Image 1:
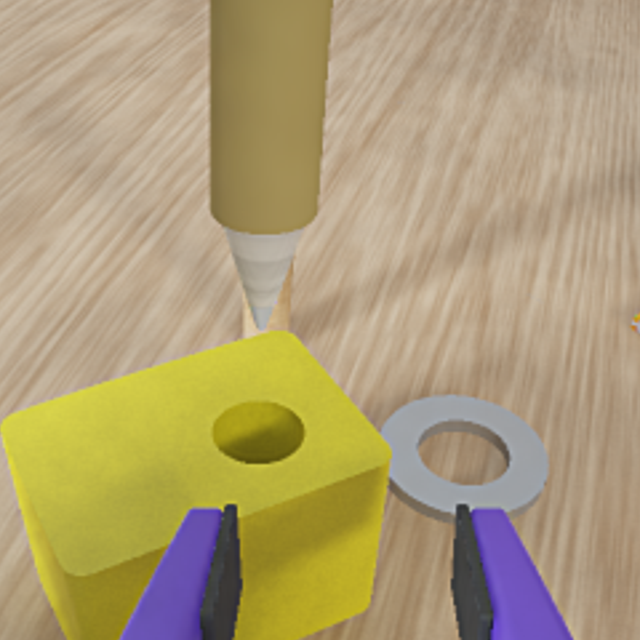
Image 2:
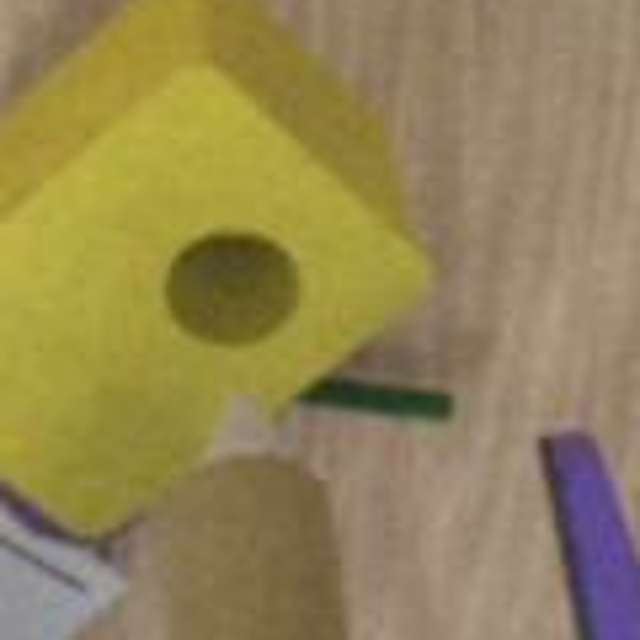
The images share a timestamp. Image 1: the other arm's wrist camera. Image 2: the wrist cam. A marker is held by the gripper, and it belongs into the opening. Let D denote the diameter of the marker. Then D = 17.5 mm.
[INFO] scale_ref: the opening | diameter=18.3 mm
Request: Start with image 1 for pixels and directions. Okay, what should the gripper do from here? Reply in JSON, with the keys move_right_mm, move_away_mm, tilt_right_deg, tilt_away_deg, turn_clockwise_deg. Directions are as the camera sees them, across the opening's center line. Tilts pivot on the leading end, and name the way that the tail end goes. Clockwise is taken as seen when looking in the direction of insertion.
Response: {"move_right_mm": -0.3, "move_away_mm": 0.2, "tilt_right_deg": 0, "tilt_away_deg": 0, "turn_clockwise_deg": 0}
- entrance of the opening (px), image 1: (258, 431)
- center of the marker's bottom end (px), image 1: (261, 327)
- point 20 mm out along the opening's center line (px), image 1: (259, 350)
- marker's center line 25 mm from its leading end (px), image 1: (264, 205)
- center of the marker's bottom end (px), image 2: (241, 393)
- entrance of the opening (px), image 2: (232, 289)
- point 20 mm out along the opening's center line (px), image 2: (237, 368)
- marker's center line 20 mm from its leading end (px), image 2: (248, 491)
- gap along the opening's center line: 25.5 mm
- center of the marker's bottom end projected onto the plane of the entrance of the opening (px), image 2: (235, 290)
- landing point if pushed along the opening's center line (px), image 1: (260, 432)
